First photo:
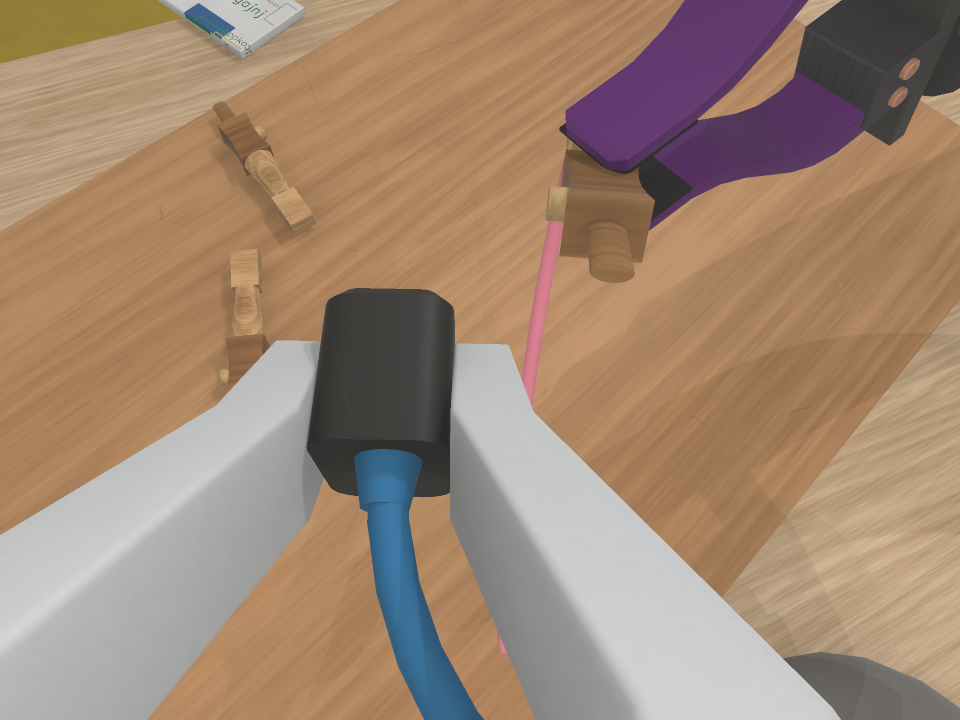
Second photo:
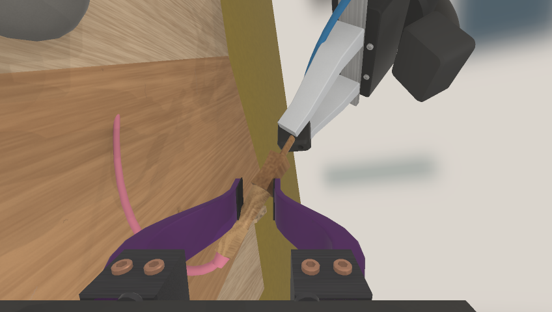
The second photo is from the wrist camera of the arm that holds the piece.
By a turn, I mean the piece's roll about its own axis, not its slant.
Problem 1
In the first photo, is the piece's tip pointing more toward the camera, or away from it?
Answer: Toward
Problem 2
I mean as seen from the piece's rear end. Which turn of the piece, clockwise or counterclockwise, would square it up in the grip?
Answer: Clockwise
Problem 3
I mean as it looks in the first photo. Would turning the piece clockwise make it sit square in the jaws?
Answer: No
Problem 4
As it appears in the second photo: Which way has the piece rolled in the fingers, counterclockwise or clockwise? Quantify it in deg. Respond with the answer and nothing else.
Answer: Counterclockwise, 15°
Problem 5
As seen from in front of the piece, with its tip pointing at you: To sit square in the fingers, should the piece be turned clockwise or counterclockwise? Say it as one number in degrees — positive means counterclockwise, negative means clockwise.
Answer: 15
